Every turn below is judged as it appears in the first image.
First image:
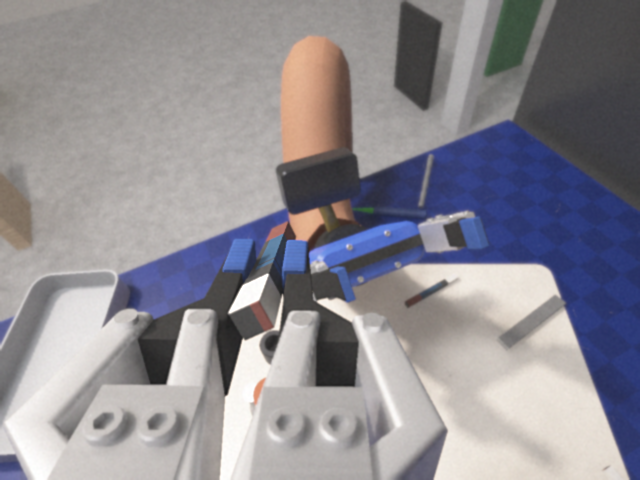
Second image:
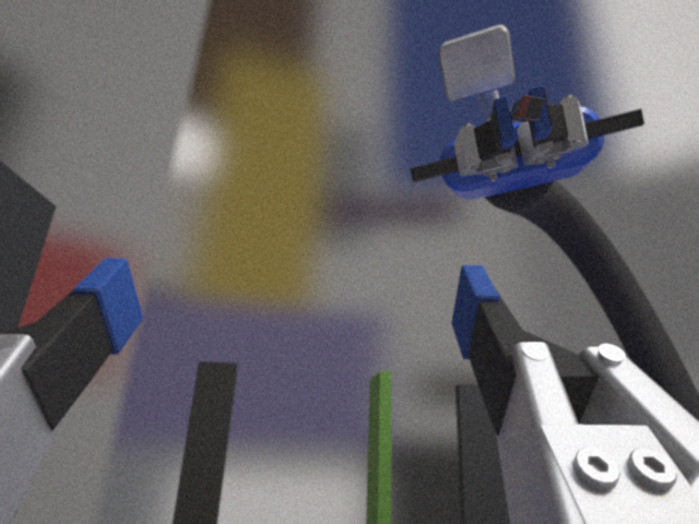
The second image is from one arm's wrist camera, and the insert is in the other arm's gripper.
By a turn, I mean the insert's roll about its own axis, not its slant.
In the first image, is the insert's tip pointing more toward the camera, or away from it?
Away
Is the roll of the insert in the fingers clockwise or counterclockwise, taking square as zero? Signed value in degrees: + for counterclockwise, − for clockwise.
27
